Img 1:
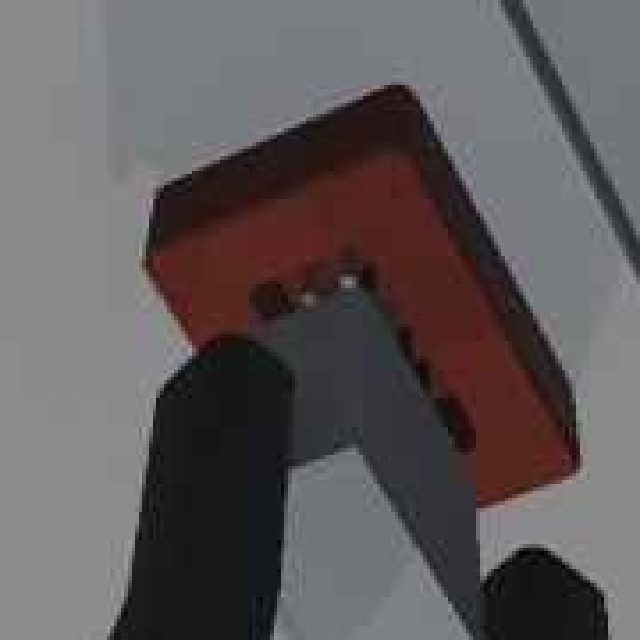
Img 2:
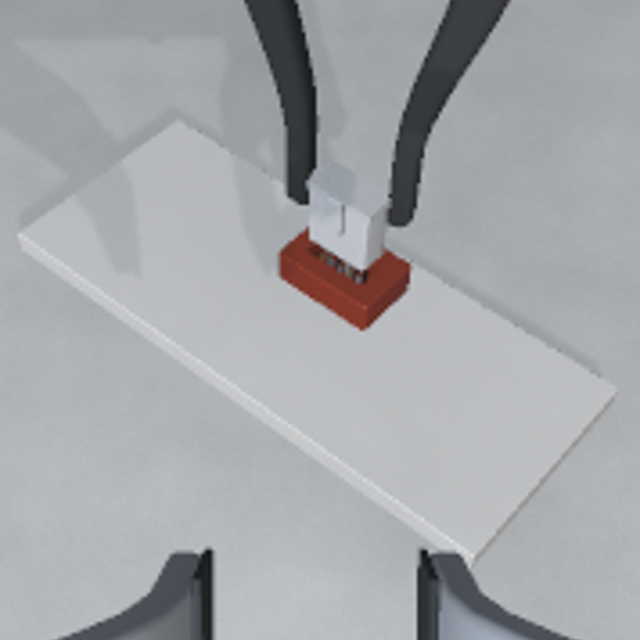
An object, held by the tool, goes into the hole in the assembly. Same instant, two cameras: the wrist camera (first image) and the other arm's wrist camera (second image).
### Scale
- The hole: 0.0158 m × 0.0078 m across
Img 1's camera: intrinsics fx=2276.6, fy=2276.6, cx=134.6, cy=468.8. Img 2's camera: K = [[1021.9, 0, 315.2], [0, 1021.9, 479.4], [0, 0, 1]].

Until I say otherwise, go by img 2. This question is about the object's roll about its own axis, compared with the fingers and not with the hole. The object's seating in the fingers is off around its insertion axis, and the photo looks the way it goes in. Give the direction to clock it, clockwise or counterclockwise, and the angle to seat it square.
counterclockwise, 23°
